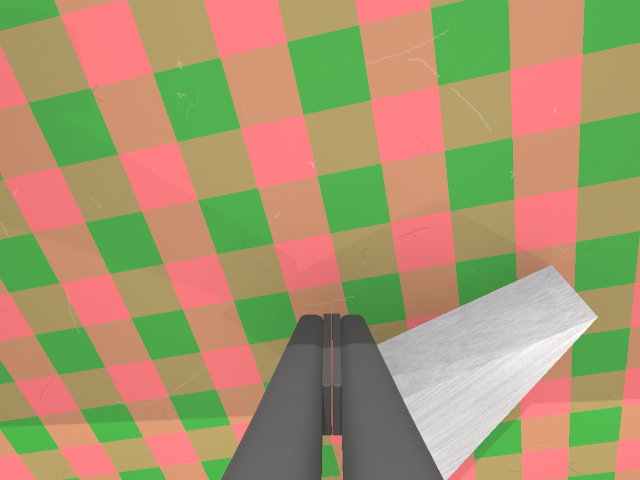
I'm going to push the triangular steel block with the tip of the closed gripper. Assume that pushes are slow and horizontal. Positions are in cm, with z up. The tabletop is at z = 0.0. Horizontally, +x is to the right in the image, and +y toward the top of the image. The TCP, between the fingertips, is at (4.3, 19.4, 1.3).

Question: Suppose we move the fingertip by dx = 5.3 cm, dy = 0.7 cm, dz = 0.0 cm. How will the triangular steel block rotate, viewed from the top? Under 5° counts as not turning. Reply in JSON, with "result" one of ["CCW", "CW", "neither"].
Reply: {"result": "CW"}
